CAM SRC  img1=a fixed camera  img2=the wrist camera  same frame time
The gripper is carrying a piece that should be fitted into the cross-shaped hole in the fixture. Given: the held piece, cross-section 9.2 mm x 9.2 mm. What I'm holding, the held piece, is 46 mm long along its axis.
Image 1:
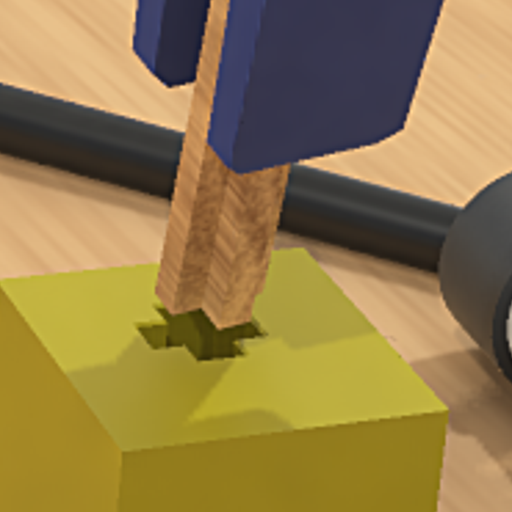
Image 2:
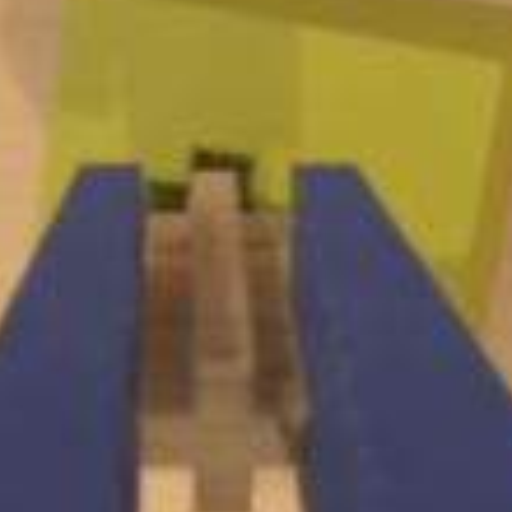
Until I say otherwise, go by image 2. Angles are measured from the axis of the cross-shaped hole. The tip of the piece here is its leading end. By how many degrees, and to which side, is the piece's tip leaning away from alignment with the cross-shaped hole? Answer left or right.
13 degrees, left
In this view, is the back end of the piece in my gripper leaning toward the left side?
No
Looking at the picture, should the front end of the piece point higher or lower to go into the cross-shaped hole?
lower
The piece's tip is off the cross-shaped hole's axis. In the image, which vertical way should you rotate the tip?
Down
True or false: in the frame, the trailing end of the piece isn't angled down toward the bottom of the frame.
False
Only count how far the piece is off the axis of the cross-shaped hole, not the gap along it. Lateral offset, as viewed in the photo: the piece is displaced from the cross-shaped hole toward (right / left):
Right
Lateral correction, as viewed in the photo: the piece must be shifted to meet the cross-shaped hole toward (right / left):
Left
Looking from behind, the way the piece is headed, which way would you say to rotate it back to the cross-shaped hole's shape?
Clockwise.
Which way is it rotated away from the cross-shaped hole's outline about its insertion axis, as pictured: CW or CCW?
CCW
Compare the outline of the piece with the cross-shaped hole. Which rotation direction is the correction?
Clockwise
